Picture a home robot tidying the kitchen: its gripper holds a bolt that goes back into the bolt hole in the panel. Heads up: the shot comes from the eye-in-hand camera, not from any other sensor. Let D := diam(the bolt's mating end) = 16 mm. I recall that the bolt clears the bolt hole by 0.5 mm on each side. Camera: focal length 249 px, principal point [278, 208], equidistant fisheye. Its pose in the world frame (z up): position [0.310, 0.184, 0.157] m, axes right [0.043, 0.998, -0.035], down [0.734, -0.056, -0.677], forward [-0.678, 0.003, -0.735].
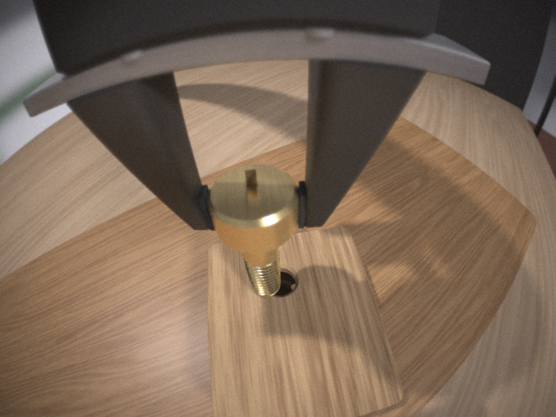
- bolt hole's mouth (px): [280, 280]
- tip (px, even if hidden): [265, 284]
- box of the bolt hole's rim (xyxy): [264, 266, 295, 294]
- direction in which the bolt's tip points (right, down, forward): [0.03, 0.70, 0.71]
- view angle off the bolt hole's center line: 26 degrees
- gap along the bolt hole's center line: 1.5 mm
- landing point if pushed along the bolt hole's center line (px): [266, 285]
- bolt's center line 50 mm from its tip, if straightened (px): [255, 224]

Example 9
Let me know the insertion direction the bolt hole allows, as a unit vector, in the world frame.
[0.00, 0.00, -1.00]

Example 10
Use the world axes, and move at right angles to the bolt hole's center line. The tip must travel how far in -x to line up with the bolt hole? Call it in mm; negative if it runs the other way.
2.8

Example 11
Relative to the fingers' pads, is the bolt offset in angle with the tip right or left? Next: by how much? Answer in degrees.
0 degrees

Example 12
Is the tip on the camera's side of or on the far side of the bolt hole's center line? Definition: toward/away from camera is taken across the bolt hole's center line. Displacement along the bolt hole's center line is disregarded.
camera's side

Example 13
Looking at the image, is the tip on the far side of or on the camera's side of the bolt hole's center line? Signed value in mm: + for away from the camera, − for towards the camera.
-2.2

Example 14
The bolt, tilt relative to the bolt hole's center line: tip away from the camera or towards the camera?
towards

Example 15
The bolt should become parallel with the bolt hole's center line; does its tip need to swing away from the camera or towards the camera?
away
